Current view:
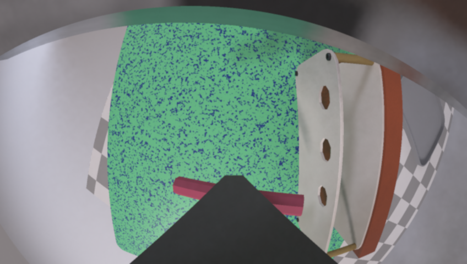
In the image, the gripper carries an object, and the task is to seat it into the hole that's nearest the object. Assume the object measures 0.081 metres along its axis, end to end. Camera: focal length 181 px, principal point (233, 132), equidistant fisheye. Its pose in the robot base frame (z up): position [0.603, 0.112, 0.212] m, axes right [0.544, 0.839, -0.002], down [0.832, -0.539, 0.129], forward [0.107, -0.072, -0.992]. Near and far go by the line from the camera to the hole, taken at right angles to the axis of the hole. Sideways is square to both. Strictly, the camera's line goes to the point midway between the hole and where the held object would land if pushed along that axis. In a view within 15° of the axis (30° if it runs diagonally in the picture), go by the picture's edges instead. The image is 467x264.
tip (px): (302, 205)
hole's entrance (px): (322, 196)
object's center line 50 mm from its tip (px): (219, 194)
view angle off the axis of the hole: 65°
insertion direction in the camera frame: [1.00, -0.08, -0.01]
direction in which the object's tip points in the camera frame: [0.95, 0.07, -0.30]
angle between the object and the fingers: 108°
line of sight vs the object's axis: 83°
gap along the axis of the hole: 14 mm
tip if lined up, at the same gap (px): (300, 200)
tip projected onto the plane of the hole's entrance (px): (323, 201)

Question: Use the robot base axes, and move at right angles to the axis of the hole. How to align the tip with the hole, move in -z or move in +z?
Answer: -z

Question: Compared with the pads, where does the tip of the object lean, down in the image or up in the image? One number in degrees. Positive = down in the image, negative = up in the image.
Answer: 2

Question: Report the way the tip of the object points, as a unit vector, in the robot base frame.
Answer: [0.54, 0.78, 0.30]

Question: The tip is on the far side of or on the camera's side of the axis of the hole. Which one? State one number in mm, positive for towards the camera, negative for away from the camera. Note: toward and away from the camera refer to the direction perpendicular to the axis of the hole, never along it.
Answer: 1

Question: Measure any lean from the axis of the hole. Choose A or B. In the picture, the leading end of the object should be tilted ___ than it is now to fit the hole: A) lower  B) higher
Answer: B

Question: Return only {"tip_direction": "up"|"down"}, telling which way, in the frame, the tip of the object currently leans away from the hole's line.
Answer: {"tip_direction": "down"}

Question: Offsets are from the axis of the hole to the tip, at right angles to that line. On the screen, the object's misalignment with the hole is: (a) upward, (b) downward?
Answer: (b) downward

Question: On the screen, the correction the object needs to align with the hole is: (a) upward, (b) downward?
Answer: (a) upward

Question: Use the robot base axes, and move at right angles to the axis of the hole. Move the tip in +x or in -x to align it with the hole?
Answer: -x

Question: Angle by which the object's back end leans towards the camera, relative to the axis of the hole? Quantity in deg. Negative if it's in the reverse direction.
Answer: -12
